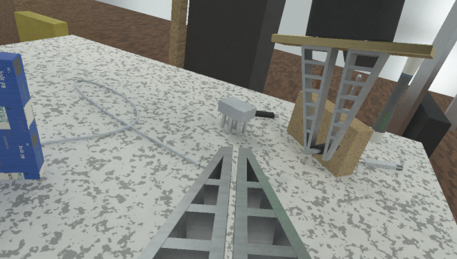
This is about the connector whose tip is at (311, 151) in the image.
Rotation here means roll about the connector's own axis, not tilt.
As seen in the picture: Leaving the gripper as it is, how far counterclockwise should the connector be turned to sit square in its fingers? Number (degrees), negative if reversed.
-7
